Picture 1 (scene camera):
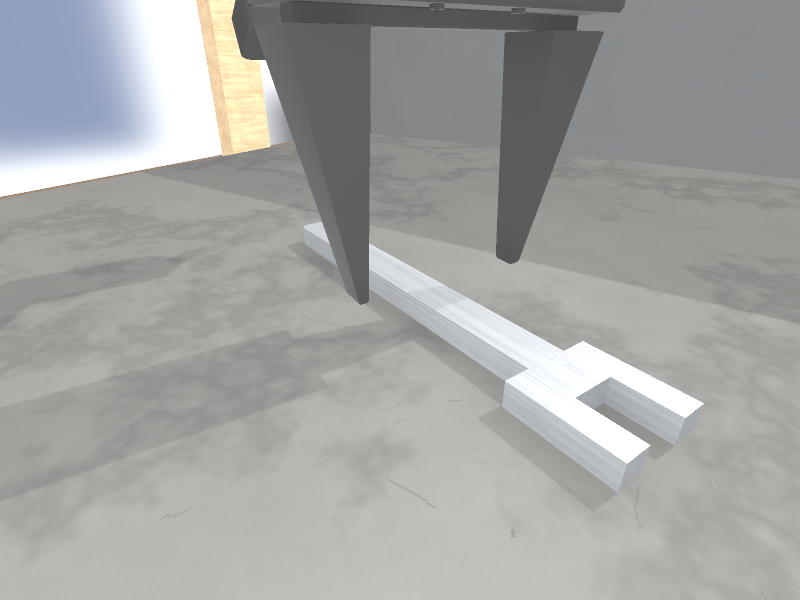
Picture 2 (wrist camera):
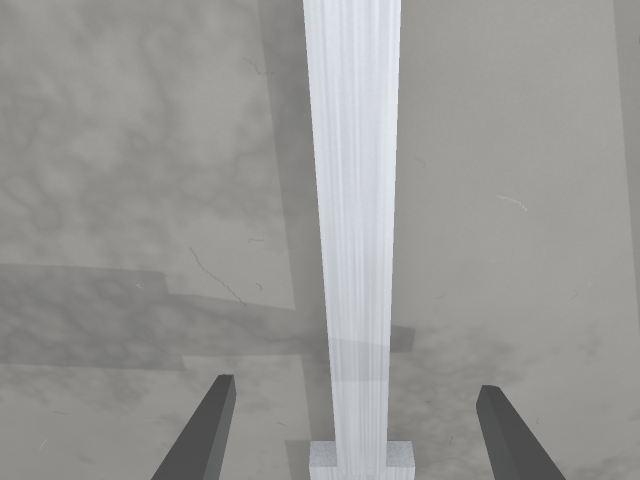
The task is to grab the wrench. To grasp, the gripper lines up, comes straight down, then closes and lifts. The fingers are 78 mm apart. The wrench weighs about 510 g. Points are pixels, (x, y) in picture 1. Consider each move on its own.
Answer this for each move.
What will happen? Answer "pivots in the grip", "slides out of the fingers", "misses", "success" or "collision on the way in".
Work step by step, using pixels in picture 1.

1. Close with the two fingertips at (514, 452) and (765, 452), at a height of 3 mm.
Way in: clear.
The fingers overlap it by 9 mm from their tips.
Width at the pads: 19 mm
Once gripped, the pads press on it about 20° from head-on.
Weight: about 510 g
Center of mass: (438, 307), 100 mm horizontally from the middle of where it's gripped
That's more twist than the pads can resist.
Answer: pivots in the grip

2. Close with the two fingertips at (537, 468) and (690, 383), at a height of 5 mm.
Way in: clear.
The fingers overlap it by 7 mm from their tips.
Width at the pads: 44 mm
Once gripped, the pads press on it about 5° from head-on.
Weight: about 510 g
Center of mass: (438, 307), 95 mm horizontally from the middle of where it's gripped
That's more twist than the pads can resist.
Answer: pivots in the grip

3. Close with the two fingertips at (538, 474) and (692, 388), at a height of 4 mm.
Way in: clear.
The fingers overlap it by 8 mm from their tips.
Width at the pads: 44 mm
Once gripped, the pads press on it about 5° from head-on.
Weight: about 510 g
Center of mass: (438, 307), 96 mm horizontally from the middle of where it's gripped
That's more twist than the pads can resist.
Answer: pivots in the grip

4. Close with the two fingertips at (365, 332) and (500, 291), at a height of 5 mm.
Way in: clear.
The fingers overlap it by 7 mm from their tips.
Width at the pads: 20 mm
Once gripped, the pads press on it head-on.
Weight: about 510 g
Center of mass: (438, 307), 1 mm horizontally from the middle of where it's gripped
The pads can hold that.
Answer: success

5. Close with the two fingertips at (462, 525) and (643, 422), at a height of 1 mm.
Way in: a finger hits the wrench at (638, 389).
Answer: collision on the way in
